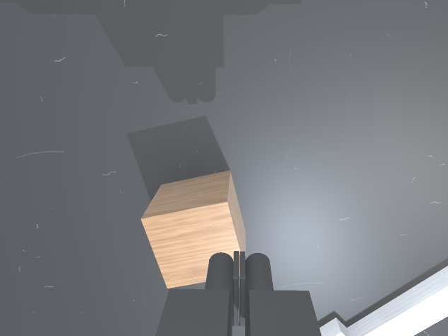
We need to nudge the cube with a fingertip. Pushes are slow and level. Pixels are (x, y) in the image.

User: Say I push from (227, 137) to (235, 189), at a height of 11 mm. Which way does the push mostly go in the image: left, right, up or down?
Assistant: down

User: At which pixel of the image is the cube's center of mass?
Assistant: (200, 226)

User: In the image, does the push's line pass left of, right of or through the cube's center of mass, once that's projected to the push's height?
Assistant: Right of it

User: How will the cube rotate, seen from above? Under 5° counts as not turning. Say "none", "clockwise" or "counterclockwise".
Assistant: clockwise
